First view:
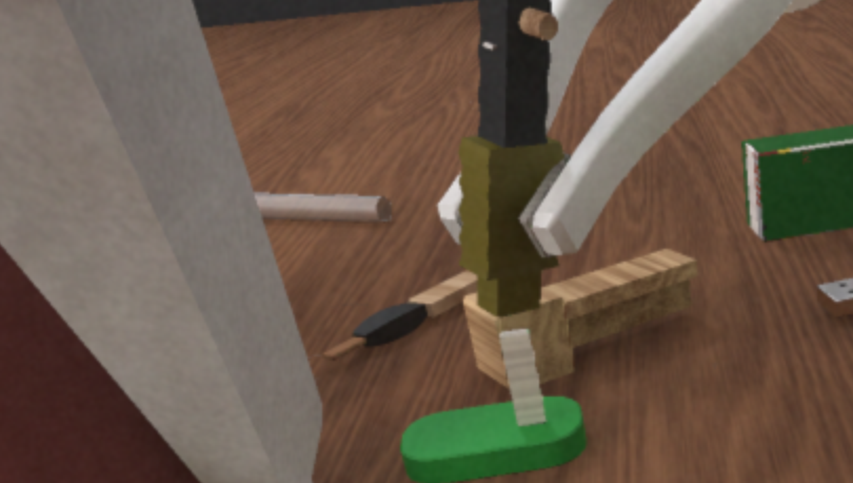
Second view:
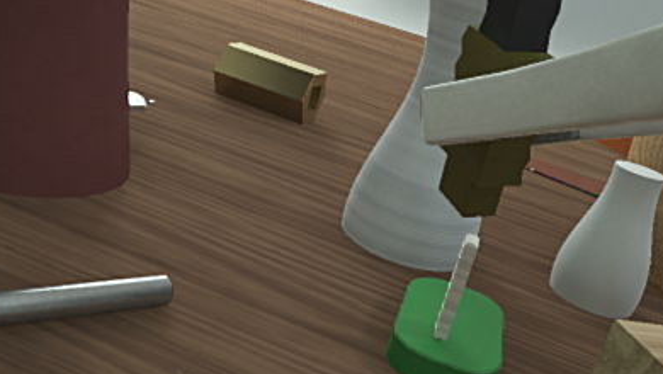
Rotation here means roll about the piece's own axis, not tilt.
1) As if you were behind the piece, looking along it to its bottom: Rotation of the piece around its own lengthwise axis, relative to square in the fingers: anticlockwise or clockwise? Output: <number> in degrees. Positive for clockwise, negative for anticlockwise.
16
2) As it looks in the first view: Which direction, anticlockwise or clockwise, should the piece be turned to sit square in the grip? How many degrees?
Anticlockwise, 16 deg
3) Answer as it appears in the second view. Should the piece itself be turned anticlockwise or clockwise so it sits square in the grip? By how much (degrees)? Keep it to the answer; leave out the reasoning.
Anticlockwise, 16 deg
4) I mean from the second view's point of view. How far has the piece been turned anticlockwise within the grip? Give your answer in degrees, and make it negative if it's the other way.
-16
